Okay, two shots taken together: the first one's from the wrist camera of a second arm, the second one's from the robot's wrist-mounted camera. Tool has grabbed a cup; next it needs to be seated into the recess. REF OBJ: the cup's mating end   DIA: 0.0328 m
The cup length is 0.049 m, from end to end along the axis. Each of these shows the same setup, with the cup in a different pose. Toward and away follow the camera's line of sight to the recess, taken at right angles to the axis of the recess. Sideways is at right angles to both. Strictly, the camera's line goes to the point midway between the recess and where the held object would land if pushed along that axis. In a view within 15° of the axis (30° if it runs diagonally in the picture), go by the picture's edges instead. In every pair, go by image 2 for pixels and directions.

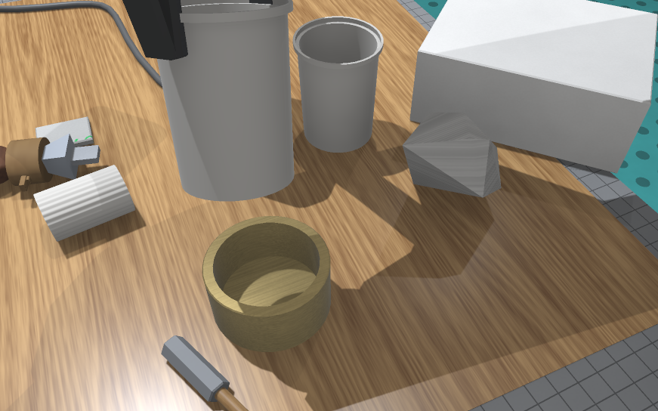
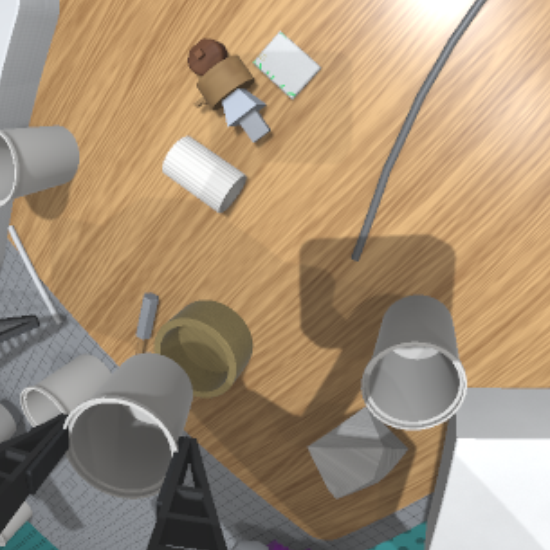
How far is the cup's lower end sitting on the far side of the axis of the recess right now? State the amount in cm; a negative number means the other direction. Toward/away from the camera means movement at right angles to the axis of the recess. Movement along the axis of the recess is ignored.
-0.47
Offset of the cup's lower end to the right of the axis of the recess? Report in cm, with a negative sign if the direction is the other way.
-0.35
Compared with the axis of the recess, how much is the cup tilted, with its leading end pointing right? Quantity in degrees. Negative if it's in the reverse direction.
-7
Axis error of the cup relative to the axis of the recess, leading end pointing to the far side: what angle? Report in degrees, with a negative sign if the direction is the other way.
20
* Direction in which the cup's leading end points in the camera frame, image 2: [0.02, -0.06, 1.00]

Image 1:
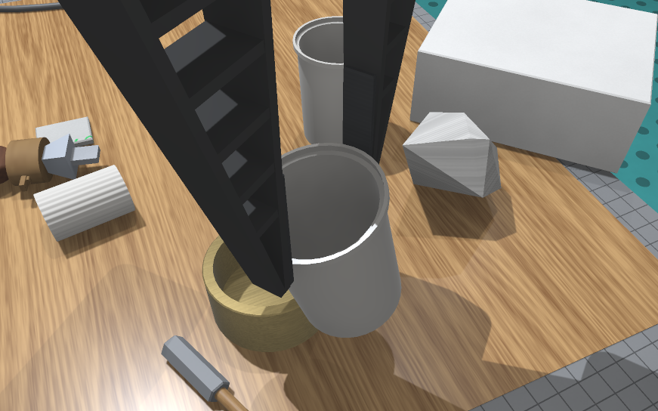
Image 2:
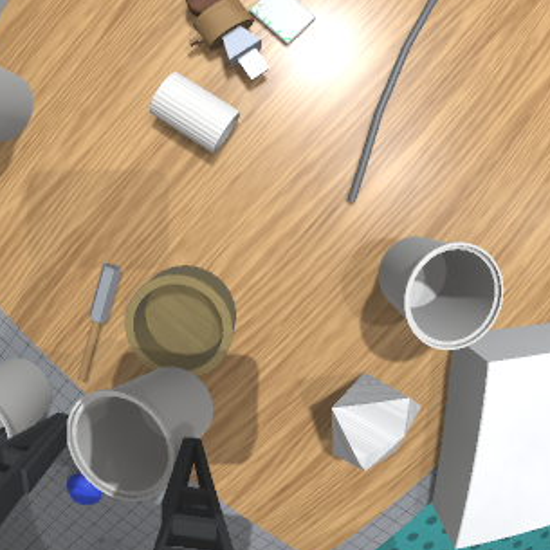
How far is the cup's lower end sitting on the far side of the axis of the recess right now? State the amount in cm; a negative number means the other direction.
2.92
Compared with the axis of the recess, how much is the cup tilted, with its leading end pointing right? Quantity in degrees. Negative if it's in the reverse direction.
14
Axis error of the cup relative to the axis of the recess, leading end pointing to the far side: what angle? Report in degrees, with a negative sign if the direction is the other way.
3
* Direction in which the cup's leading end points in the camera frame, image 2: [0.20, 0.09, 0.97]

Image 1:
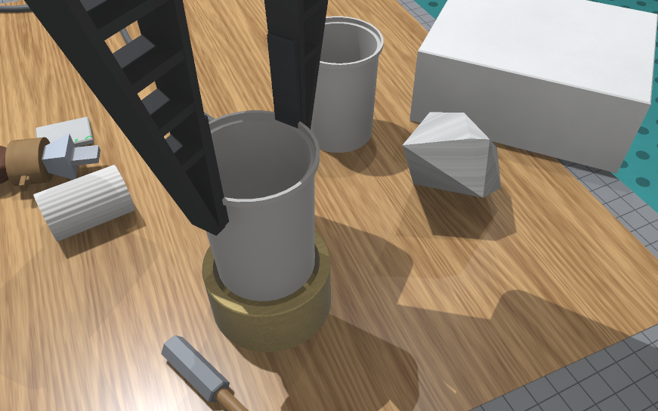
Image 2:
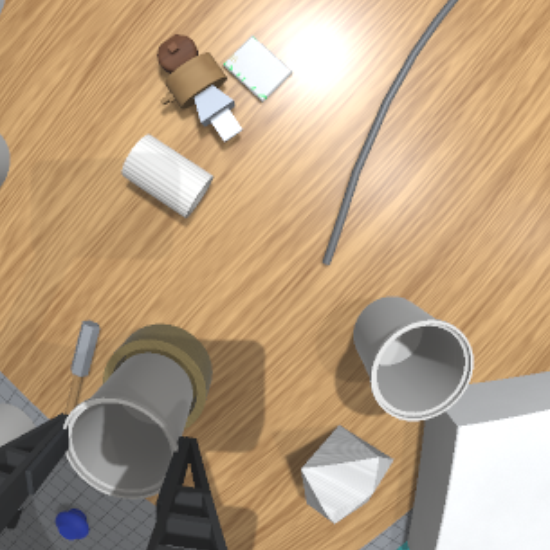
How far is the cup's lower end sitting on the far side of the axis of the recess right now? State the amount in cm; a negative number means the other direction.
0.00
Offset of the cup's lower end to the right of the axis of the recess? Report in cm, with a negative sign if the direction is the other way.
0.00
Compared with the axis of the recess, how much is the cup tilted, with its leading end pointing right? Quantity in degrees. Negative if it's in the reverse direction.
0
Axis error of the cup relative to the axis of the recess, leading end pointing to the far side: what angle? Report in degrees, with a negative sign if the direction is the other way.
0
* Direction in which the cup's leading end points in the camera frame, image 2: [0.02, -0.06, 1.00]

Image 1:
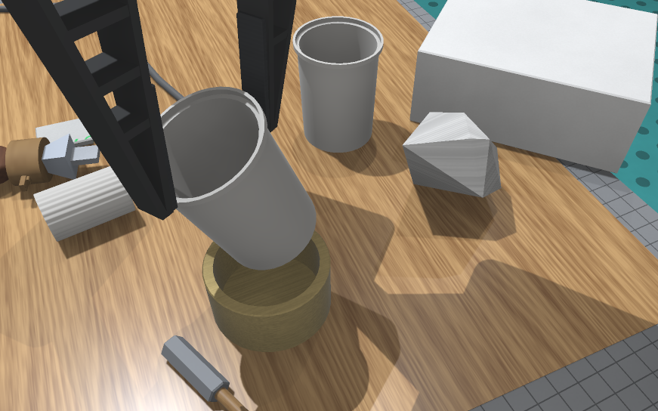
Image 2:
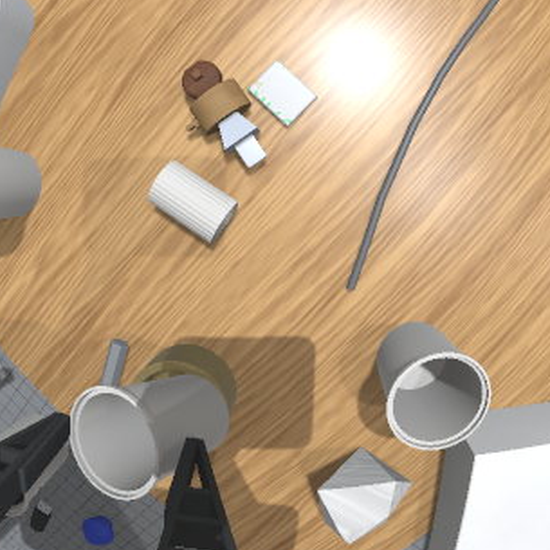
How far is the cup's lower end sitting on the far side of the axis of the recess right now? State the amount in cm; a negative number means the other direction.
-0.65
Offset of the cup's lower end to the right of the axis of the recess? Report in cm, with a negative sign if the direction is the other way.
0.66
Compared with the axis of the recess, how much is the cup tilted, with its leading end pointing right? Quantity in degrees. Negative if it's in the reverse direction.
21
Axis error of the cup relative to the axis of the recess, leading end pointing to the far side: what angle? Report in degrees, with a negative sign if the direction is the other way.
1
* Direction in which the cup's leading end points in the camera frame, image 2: [0.41, 0.15, 0.90]

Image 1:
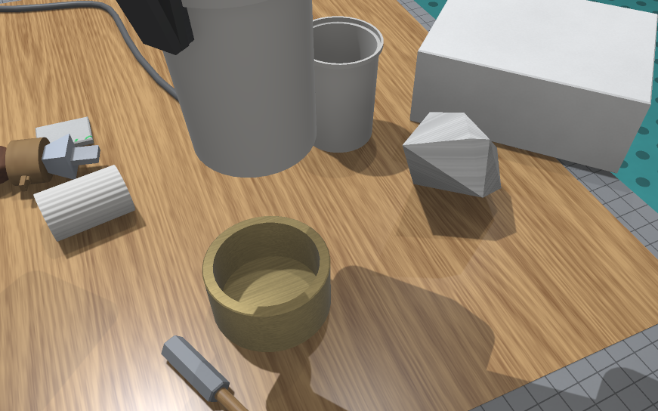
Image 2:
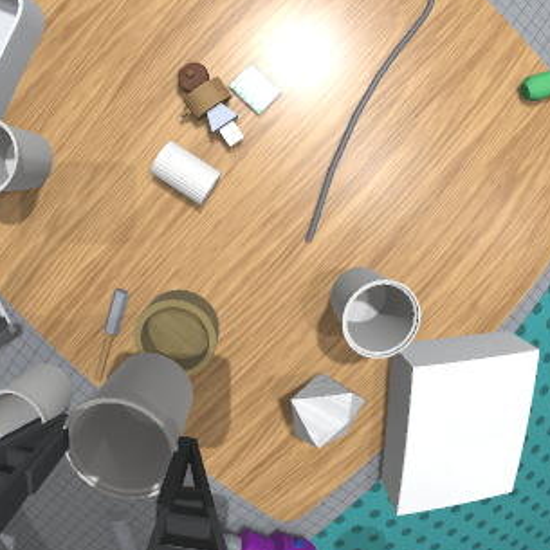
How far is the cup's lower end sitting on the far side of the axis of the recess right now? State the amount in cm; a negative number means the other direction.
0.21
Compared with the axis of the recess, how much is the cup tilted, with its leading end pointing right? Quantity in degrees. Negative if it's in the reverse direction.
2
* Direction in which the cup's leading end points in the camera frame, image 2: [0.02, -0.06, 1.00]
